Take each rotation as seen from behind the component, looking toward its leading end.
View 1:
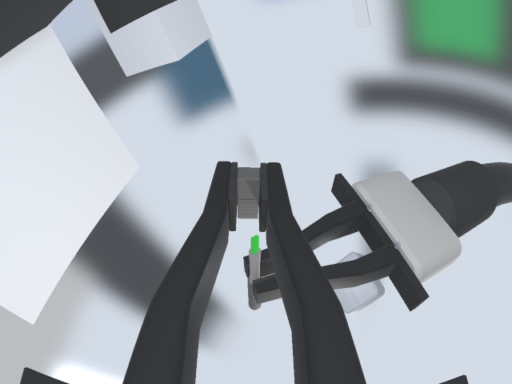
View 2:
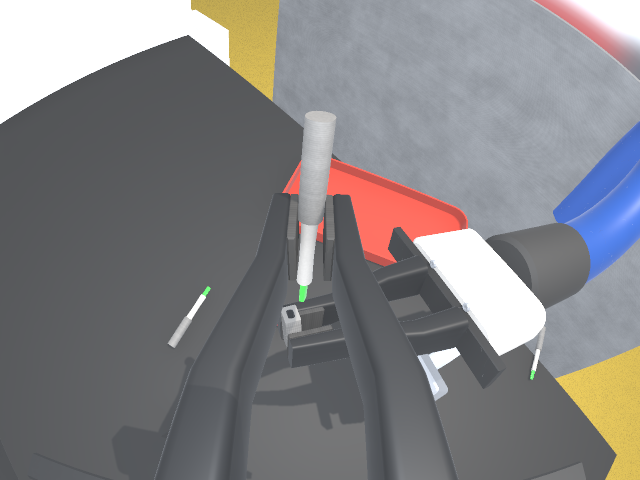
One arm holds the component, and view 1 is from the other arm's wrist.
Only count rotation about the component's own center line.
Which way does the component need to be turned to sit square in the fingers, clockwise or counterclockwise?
counterclockwise
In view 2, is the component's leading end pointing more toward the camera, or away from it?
away
